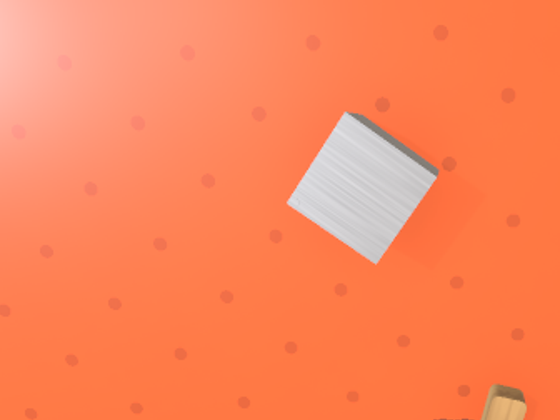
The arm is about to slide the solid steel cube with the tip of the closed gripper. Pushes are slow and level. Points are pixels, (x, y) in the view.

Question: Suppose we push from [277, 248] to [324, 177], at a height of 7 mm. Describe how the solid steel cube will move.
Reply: It slides, and turns clockwise by about 30° (seen from above).

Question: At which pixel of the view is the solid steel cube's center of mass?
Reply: [368, 185]

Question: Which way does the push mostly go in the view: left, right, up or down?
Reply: up
